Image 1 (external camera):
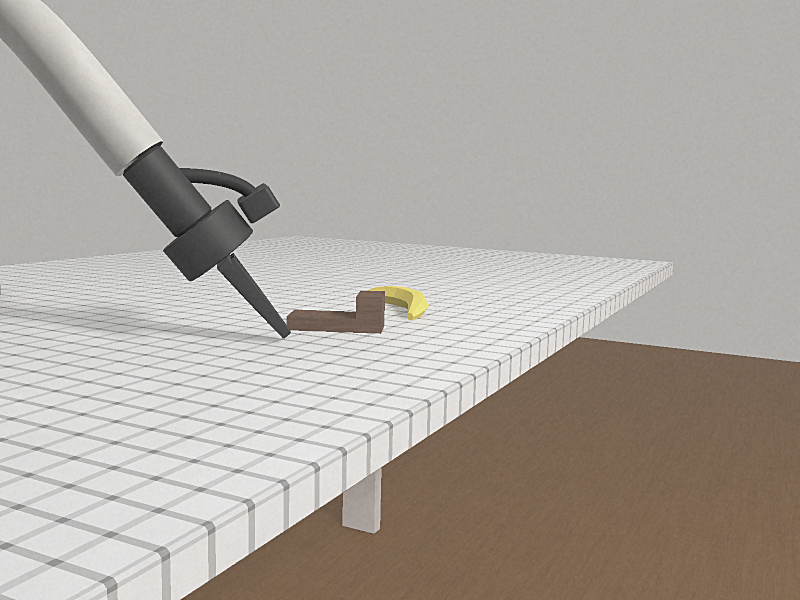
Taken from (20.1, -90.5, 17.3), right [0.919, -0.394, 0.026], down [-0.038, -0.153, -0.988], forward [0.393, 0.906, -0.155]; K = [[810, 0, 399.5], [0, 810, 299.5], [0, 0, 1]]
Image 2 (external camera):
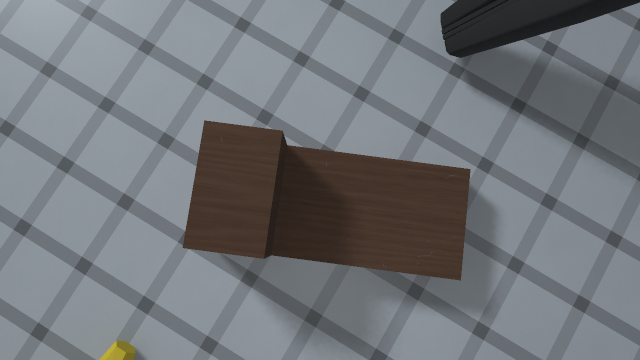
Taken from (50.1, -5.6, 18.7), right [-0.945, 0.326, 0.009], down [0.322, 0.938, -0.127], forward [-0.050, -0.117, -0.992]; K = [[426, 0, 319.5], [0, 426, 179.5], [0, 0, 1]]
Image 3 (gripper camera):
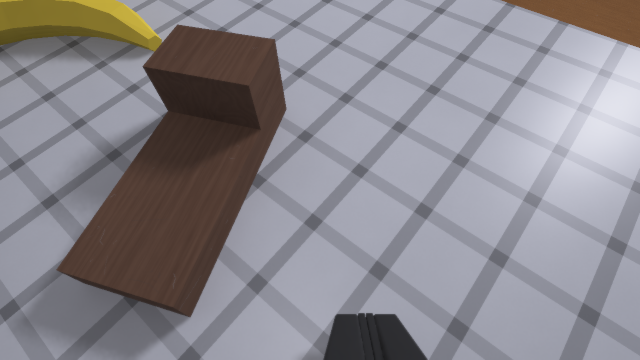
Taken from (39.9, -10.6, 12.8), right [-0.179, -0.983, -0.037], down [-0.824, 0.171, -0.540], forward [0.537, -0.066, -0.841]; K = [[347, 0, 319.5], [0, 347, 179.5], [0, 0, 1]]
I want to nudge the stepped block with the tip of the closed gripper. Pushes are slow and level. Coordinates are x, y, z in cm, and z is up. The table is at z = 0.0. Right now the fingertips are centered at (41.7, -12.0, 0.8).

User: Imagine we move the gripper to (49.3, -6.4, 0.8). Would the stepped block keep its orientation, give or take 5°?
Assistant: No.

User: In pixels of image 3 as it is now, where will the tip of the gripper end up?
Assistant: (193, 166)

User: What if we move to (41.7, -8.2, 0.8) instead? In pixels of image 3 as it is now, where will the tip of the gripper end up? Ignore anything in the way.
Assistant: (247, 351)
